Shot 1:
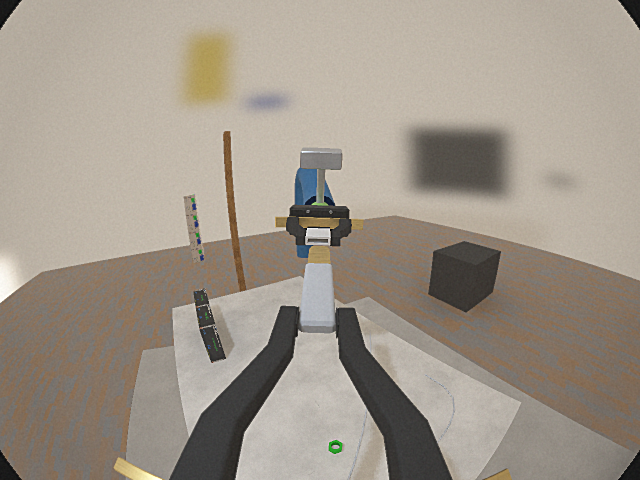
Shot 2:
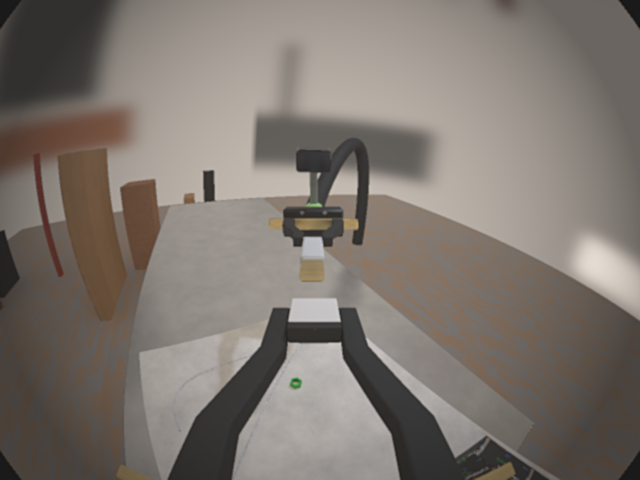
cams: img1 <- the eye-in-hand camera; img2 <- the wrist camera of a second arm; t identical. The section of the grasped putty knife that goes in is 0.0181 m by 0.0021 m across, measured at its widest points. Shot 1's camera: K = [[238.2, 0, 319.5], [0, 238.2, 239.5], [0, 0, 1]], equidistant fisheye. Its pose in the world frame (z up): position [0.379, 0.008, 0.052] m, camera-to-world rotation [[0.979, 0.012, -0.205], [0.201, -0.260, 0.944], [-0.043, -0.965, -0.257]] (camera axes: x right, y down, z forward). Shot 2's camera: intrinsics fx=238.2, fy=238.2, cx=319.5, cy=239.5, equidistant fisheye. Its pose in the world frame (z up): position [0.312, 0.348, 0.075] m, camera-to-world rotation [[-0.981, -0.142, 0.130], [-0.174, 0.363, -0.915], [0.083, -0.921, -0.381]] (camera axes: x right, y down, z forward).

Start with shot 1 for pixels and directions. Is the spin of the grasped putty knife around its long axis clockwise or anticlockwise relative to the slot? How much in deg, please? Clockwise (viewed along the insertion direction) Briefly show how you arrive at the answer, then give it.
Across its leading end, its midline runs from [312, 246] to [326, 246]
Matched to the slot, that would run from [312, 246] to [326, 246]
So it's rolled about 0°
Final answer: 0 degrees
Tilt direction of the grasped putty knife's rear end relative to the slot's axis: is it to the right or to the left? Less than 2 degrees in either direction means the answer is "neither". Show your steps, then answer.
Leading end at [319, 246]
50 mm back along its center line: [318, 274]
If it were straight, that would be at [318, 274]
The difference has a component of 0.0 px to the left
At about 1.36 px/mm, that's 0.0 / 1.36 = 0.0 mm
Its rear end leans asin(0.0 / 50) = 0° that way
Final answer: neither
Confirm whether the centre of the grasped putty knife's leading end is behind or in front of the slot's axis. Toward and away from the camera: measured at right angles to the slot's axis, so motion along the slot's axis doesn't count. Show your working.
Shot 1: leading end at [319, 246], slot at [318, 240]
Shot 2: leading end at [311, 281], slot at [314, 305]
Let g be the gap along the axis, d the offset away from shot 1's camera, and s the offset to the right in shot 1
s ≈ 1.6 mm
In shot 1 it looks 5.2 mm out along the axis: 0.4 g + 0.92 d - 0.01 s = 5.2
In shot 2 it looks 16.2 mm out along the axis: 0.5 g - 0.86 d - 0.01 s = 16.2
Solving: g = 24.1 mm, d = -4.8 mm
Final answer: in front
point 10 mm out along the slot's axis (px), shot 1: [317, 244]
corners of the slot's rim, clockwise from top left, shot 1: [308, 238], [328, 239], [328, 243], [308, 242]
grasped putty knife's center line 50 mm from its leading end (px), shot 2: [312, 257]
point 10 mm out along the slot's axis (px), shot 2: [314, 297]
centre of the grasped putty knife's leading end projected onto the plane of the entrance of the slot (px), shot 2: [311, 298]
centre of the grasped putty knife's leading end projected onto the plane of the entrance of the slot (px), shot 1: [319, 236]
